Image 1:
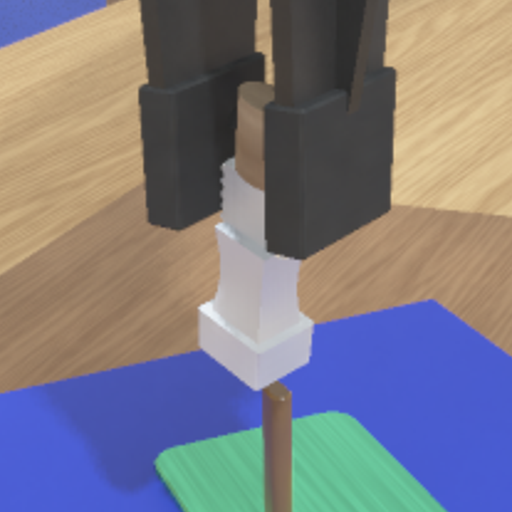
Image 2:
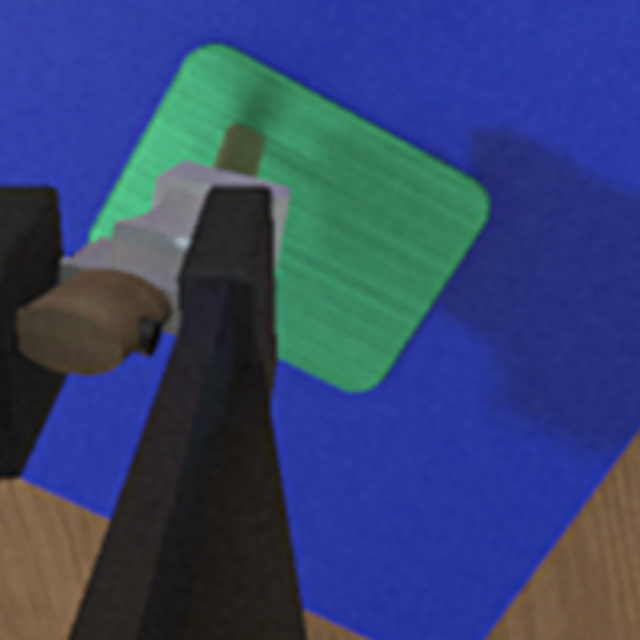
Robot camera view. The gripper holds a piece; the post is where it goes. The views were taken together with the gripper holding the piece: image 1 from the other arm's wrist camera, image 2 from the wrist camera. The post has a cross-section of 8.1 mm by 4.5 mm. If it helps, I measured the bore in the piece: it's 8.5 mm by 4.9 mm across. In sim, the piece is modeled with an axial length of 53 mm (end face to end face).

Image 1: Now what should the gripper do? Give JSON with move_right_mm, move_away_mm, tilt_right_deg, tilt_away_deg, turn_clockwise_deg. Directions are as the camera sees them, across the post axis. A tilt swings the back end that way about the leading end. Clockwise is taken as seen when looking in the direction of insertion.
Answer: {"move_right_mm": 4.4, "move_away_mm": 1.8, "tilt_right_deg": -4, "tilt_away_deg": 14, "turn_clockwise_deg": 19}

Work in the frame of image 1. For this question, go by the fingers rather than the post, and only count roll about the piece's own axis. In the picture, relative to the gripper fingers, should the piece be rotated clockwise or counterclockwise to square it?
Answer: It should be rotated counterclockwise.

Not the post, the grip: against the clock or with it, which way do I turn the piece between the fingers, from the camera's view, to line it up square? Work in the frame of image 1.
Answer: against

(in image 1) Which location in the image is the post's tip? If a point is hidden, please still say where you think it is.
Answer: (276, 388)

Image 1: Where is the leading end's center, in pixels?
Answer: (253, 353)

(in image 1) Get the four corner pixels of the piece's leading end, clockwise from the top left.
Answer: (196, 345), (250, 316), (311, 361), (256, 393)

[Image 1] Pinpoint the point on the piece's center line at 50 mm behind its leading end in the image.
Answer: (269, 115)

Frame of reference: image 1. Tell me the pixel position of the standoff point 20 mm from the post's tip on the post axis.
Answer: (275, 293)

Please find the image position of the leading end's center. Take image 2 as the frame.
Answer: (227, 216)

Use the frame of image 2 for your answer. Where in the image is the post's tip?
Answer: (220, 218)

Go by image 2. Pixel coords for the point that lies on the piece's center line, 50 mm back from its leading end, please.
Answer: (77, 331)

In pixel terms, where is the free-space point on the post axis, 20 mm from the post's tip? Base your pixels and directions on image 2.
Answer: (203, 275)

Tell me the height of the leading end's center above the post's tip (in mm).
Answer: 9 mm

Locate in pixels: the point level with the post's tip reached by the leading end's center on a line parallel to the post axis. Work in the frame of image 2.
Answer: (234, 194)

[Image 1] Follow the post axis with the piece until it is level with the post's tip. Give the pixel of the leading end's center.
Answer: (254, 393)

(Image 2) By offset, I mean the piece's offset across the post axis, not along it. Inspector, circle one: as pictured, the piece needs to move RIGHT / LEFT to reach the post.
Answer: Left

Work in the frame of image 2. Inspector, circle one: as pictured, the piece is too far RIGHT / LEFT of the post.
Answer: Right
